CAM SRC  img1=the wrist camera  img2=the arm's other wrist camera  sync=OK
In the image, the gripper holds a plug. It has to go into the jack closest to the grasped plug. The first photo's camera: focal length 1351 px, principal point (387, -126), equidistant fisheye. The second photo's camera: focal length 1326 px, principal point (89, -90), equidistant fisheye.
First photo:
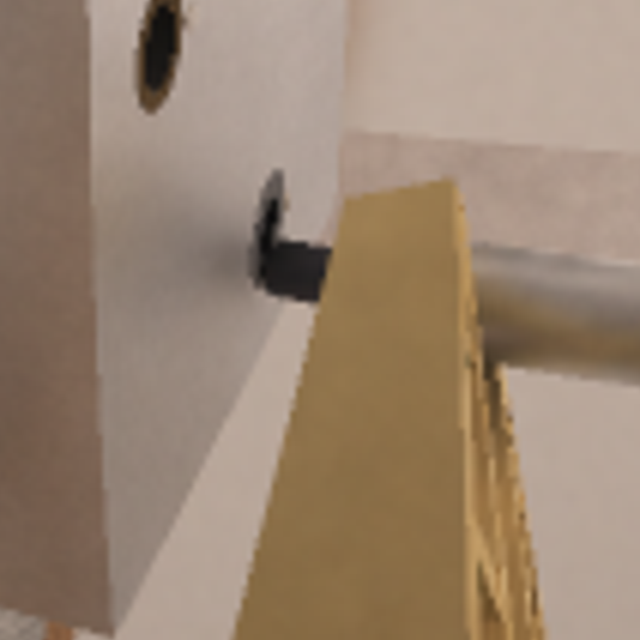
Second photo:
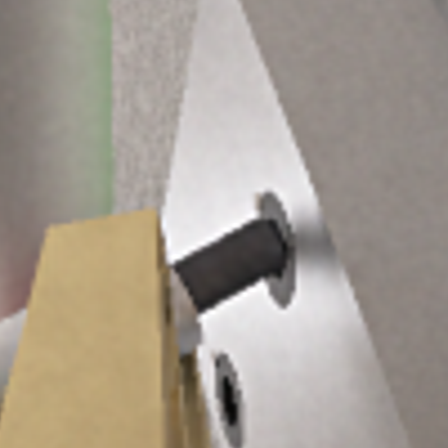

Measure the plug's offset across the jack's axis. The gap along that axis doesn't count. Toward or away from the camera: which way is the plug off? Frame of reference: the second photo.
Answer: Toward the camera
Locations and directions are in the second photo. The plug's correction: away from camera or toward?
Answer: Away from the camera.
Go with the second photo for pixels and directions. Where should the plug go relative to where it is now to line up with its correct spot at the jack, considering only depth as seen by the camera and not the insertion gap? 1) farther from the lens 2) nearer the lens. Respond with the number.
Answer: 1
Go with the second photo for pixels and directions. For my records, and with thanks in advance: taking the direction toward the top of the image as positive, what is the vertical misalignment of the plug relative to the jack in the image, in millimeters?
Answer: +0.9 mm
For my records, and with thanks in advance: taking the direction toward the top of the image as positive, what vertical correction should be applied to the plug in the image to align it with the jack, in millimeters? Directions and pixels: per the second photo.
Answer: -0.9 mm
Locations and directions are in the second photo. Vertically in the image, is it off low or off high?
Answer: High
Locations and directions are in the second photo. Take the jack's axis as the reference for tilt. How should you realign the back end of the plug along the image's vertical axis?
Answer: Tilt it up
